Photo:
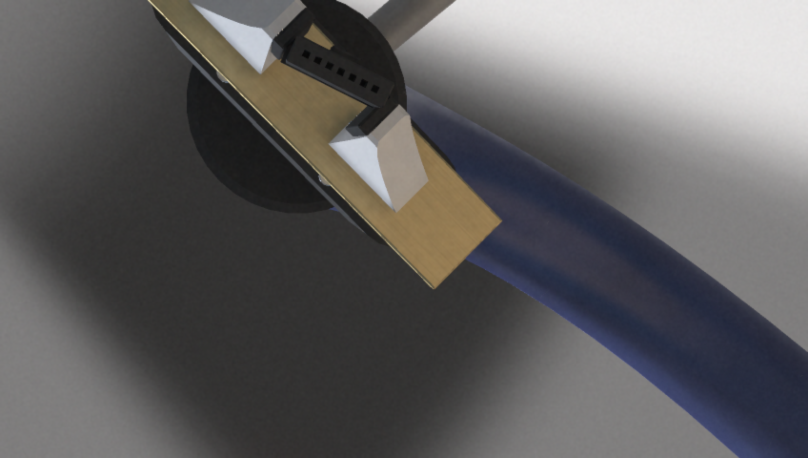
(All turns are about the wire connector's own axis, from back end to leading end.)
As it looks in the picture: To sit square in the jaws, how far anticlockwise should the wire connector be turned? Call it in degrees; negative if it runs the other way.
-20
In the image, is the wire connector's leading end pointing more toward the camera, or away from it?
toward
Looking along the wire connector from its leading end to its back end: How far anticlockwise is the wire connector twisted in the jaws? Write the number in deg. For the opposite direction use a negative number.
20
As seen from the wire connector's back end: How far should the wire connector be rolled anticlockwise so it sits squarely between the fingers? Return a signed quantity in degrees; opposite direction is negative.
20
